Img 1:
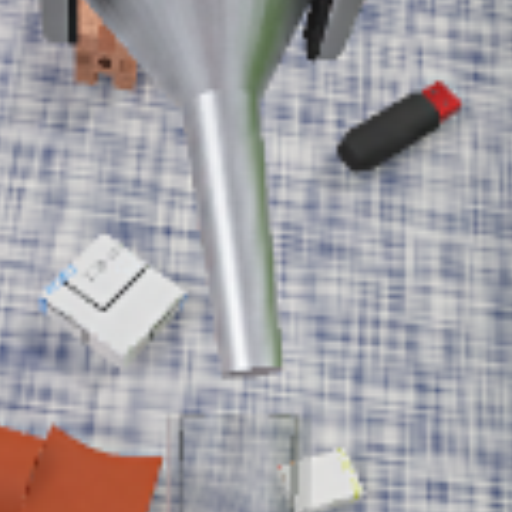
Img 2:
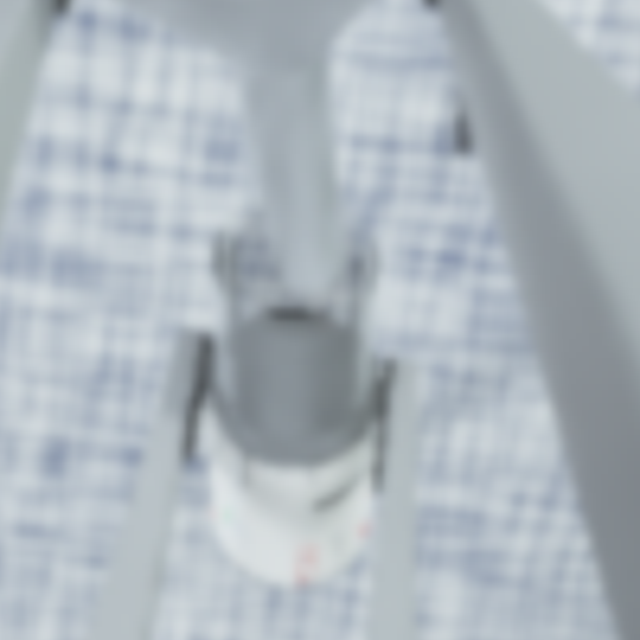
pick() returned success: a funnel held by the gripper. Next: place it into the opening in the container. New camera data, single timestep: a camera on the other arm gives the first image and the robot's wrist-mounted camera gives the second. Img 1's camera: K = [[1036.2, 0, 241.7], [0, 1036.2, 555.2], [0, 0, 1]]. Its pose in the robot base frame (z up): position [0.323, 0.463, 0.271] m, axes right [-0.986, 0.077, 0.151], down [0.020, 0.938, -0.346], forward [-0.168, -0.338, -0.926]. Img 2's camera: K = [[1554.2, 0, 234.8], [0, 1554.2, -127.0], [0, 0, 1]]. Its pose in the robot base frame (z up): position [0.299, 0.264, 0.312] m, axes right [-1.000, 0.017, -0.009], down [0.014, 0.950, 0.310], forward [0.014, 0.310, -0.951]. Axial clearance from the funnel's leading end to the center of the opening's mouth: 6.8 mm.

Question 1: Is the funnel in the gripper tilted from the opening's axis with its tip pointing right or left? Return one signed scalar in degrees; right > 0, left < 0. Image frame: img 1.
7

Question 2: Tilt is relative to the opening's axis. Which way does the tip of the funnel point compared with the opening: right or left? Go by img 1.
Right

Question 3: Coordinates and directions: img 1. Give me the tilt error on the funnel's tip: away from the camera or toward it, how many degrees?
Toward the camera, 5°

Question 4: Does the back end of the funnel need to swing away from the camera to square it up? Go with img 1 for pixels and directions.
No

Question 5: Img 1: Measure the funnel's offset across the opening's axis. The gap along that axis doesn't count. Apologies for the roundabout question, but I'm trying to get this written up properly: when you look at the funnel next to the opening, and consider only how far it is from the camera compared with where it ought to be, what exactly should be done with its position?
Move it farther from the camera

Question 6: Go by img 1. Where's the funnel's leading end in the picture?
[252, 372]

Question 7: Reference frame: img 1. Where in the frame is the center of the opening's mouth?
[237, 415]

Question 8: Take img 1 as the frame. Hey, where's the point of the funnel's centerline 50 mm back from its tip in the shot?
[214, 58]

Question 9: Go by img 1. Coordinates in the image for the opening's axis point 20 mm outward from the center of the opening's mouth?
[237, 291]

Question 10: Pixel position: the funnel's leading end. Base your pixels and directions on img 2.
[309, 260]

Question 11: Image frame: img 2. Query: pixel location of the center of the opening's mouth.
[295, 259]

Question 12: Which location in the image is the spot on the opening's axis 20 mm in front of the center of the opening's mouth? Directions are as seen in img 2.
[296, 178]

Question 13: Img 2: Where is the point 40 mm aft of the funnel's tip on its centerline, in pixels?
[278, 52]

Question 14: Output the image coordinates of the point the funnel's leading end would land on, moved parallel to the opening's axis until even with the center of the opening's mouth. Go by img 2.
[308, 286]

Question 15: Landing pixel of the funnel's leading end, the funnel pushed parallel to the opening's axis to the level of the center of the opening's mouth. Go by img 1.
[252, 415]

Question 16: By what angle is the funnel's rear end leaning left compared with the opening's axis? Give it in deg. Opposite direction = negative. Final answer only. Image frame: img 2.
6

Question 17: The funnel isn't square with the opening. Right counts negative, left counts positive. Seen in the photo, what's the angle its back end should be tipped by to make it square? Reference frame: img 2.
-6°

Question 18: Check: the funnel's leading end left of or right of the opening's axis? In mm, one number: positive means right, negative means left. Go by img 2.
1.9

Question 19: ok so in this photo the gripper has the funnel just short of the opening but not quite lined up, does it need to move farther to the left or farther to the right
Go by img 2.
farther to the left
